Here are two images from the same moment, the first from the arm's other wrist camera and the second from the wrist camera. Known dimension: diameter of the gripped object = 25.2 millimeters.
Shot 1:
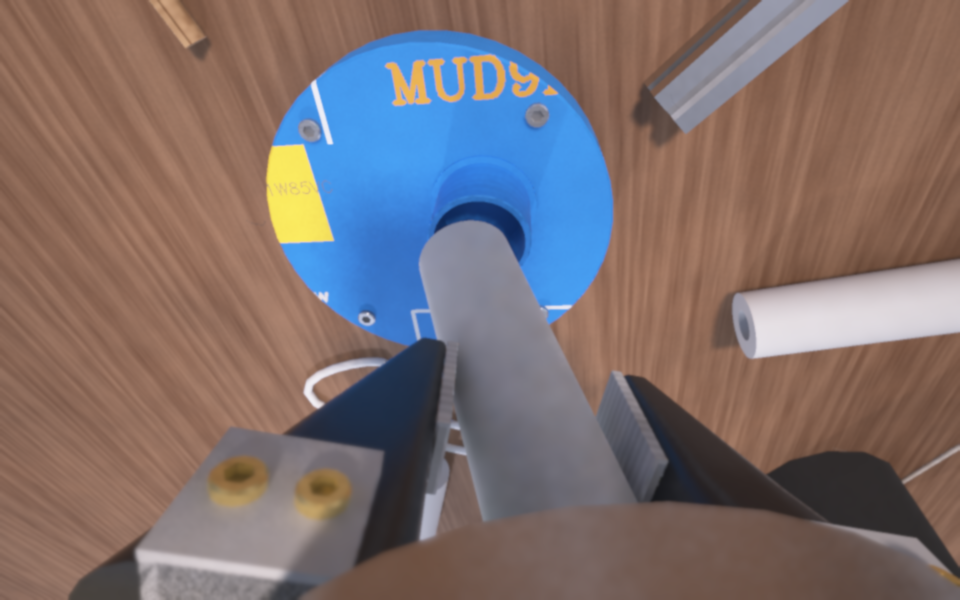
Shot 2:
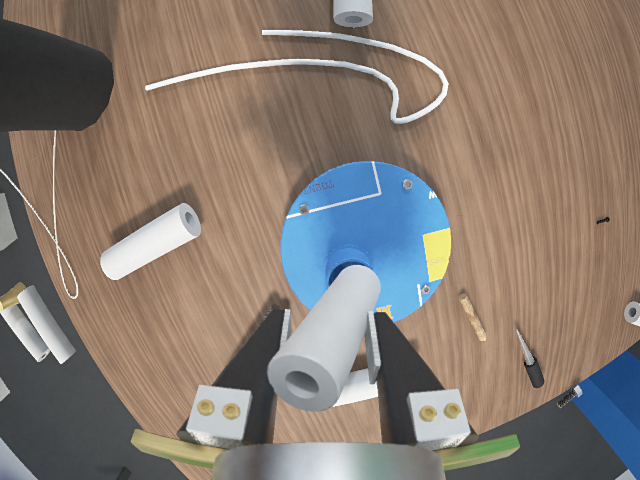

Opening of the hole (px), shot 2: [351, 282]
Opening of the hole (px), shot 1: [479, 243]
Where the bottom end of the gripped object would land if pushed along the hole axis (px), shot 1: [467, 244]
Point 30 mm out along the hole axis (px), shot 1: [471, 311]
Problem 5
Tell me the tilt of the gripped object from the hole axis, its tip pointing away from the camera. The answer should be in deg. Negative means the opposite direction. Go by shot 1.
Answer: -1
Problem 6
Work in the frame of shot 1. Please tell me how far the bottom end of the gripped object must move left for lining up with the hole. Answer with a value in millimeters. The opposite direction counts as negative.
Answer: -3.3
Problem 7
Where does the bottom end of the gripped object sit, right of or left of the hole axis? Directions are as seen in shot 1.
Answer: Left
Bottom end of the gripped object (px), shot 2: [358, 286]
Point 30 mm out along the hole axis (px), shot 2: [356, 305]
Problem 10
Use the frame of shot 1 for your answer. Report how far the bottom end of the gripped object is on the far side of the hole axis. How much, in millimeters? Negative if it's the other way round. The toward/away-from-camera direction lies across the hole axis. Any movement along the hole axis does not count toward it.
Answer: 0.9
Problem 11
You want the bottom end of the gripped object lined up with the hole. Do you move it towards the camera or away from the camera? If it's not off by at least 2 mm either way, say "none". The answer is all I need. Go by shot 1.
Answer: none
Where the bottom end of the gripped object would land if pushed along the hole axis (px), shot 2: [356, 280]
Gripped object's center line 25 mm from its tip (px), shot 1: [488, 323]
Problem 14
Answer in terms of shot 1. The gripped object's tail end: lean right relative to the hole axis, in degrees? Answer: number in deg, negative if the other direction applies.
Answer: 18
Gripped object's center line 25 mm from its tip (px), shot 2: [347, 305]
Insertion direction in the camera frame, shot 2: [0.01, -0.25, 0.97]
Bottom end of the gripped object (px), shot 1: [465, 260]
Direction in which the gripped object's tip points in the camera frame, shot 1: [-0.24, -0.65, 0.72]
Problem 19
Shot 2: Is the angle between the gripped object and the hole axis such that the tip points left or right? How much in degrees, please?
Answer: 17 degrees right
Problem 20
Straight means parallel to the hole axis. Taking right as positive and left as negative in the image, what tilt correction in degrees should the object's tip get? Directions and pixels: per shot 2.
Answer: -17°
